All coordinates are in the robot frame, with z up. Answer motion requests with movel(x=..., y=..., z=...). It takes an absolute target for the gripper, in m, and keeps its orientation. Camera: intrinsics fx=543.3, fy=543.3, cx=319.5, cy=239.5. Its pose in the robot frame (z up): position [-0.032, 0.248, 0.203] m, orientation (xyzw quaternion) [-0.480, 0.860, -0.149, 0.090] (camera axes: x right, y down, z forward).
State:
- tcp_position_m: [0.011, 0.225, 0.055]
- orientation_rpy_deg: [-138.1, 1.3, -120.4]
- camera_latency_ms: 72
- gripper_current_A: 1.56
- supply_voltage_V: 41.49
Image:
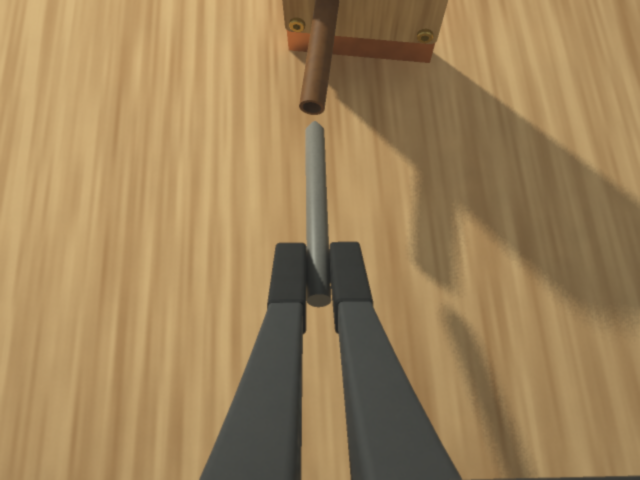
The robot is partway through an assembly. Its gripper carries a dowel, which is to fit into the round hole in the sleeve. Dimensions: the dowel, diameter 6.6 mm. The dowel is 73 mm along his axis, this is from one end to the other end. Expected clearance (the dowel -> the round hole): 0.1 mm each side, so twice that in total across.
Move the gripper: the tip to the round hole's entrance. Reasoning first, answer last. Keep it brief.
Now at [0.011, 0.225, 0.055]
Move by [0.008, -0.004, -0.003]
x: 0.011 + 0.008 = 0.019
y: 0.225 - 0.004 = 0.221
z: 0.055 - 0.003 = 0.052
Answer: movel(x=0.019, y=0.221, z=0.052)
